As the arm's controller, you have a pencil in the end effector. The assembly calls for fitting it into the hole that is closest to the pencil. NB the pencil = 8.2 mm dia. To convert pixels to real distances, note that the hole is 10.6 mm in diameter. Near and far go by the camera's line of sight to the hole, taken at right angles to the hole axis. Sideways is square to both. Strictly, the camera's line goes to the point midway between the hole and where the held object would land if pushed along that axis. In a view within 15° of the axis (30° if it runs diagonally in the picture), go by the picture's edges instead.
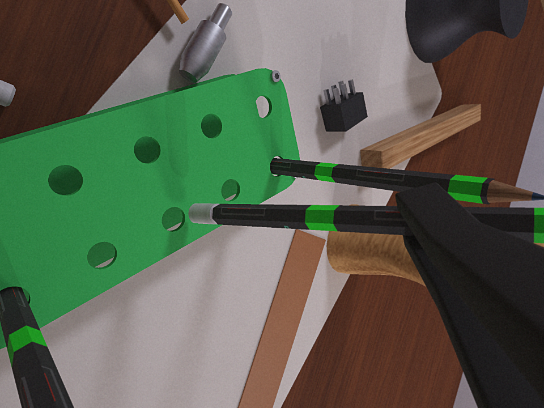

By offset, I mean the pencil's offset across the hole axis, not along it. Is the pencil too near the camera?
No
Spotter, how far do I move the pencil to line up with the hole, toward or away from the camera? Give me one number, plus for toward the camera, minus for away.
+4 mm
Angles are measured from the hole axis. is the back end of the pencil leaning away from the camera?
yes
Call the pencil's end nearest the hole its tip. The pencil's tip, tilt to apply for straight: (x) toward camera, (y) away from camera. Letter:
y
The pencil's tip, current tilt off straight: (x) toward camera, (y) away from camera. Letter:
x
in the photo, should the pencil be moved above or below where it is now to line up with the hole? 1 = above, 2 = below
2
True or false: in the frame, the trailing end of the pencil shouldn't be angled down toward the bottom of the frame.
False
